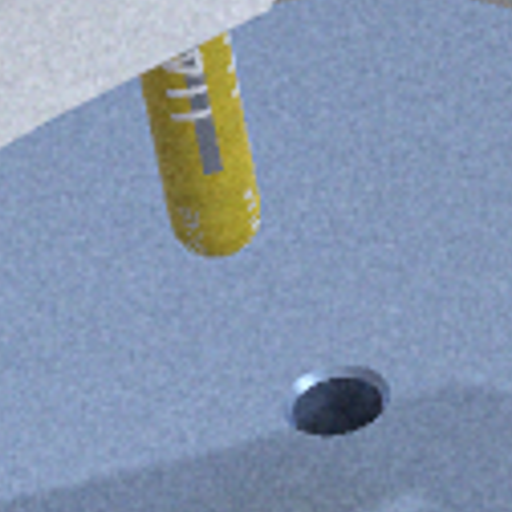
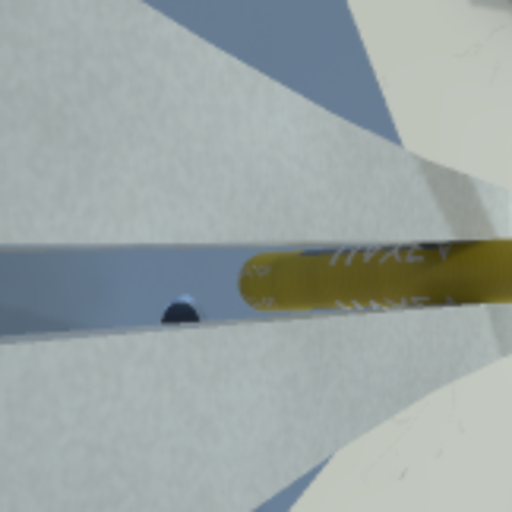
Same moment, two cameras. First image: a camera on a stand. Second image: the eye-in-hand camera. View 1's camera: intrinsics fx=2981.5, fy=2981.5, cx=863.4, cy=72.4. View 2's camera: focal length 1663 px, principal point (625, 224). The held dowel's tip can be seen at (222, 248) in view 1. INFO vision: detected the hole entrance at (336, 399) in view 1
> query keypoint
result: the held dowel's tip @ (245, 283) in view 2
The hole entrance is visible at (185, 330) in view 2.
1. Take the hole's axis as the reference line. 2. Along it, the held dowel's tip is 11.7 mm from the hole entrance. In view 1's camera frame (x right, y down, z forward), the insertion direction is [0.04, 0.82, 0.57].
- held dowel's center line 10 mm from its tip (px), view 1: (197, 122)
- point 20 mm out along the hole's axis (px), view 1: (292, 156)
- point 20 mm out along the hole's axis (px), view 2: (342, 325)
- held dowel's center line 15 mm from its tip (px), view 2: (371, 277)
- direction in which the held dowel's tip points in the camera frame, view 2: [-0.89, 0.05, 0.46]
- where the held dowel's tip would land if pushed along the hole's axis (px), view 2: (154, 287)
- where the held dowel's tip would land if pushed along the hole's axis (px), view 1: (249, 386)
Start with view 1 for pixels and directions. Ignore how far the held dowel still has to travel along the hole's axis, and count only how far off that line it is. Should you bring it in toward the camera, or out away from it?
In toward the camera
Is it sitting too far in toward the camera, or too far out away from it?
Too far out away from it
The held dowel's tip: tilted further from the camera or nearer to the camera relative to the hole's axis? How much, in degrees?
0°
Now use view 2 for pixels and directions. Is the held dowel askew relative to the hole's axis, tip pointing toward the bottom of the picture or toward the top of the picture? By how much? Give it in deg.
0°
